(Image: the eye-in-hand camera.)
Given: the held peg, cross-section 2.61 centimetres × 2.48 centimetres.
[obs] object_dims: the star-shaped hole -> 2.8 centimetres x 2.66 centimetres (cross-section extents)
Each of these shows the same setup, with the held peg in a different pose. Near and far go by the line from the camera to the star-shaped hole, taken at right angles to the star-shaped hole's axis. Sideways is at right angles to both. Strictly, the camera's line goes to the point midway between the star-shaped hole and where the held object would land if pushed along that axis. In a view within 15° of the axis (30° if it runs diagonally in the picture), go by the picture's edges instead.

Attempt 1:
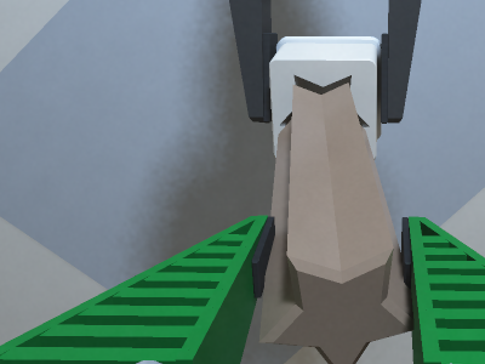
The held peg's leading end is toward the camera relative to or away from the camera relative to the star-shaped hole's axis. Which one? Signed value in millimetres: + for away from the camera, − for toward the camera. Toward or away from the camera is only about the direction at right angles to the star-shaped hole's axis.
0.4

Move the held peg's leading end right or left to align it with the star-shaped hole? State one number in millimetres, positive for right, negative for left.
0.1
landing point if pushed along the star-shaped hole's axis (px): (323, 113)
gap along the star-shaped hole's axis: 3.8 mm

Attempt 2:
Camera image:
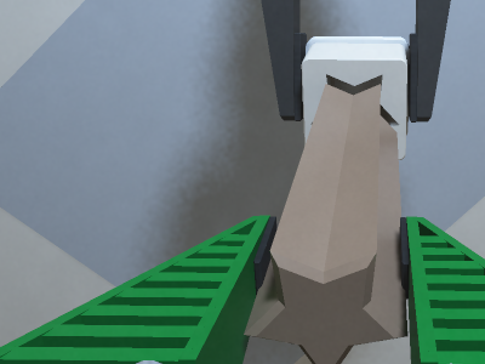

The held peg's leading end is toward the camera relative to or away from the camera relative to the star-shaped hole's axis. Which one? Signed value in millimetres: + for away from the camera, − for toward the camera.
0.0

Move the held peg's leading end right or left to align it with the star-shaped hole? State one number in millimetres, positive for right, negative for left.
0.0
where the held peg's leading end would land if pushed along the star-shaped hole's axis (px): (354, 111)
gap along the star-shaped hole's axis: 6.0 mm

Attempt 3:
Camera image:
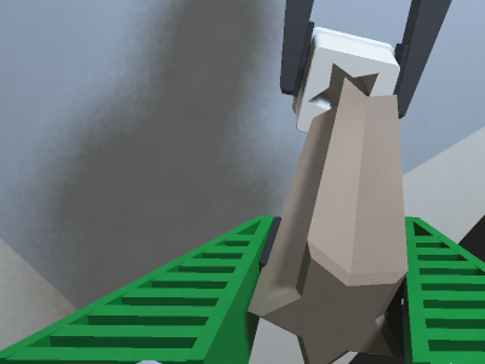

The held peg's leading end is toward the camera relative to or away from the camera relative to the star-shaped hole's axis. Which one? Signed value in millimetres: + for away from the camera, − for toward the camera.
-7.3

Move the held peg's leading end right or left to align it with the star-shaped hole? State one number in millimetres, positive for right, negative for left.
-1.9
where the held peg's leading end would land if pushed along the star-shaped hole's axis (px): (348, 78)
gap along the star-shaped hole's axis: 39.1 mm

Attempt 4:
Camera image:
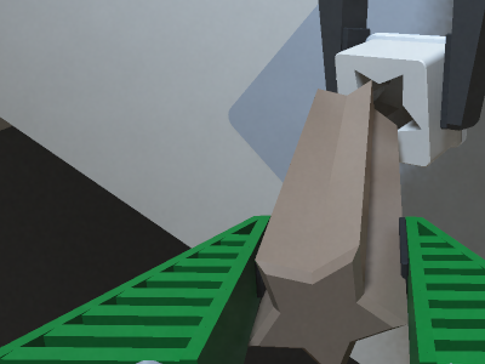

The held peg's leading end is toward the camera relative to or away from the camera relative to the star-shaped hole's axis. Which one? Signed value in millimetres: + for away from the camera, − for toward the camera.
5.2
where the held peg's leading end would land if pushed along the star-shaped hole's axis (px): (365, 110)
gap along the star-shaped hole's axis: 7.6 mm

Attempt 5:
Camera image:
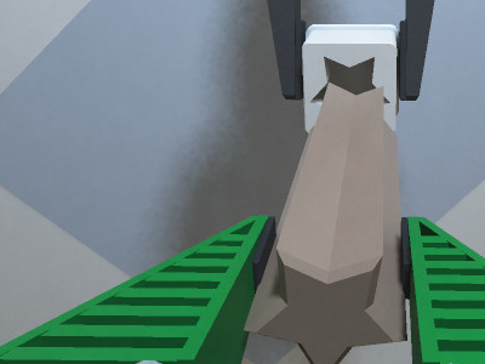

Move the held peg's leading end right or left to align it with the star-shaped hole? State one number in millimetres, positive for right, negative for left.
-3.0
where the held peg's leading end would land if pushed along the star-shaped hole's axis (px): (358, 90)
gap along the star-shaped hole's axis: 27.1 mm

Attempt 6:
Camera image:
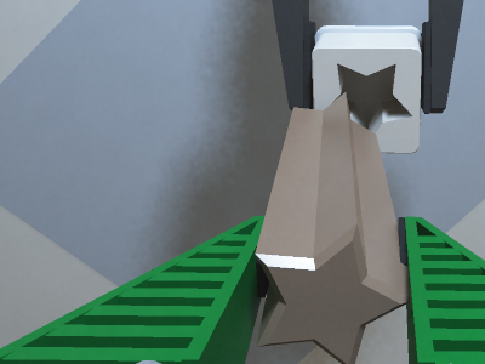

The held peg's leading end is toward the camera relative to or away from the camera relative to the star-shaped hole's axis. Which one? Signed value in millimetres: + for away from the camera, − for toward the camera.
11.1

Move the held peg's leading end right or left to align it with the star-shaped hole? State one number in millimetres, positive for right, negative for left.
9.1
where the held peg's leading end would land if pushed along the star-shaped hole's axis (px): (331, 130)
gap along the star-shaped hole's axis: 1.3 mm

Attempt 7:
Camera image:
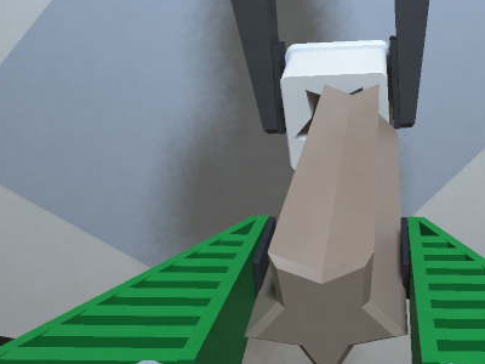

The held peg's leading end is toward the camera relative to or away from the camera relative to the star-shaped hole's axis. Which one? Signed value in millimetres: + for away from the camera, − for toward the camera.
-4.6

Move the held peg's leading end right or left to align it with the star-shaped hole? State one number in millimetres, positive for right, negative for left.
-4.7
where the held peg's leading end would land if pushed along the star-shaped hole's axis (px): (353, 111)
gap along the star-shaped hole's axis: 4.0 mm

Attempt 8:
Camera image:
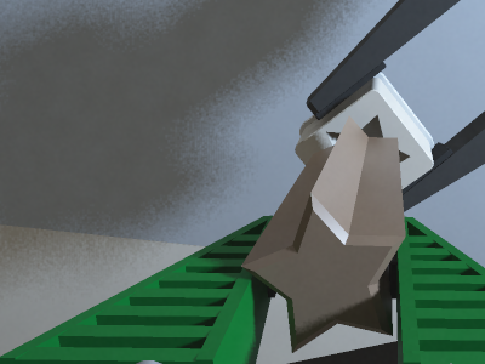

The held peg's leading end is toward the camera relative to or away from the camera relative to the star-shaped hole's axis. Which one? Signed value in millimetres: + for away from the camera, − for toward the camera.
-1.8

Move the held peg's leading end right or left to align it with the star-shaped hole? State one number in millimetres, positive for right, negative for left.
1.8
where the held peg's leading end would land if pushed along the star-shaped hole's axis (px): (359, 151)
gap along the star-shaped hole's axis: 7.0 mm
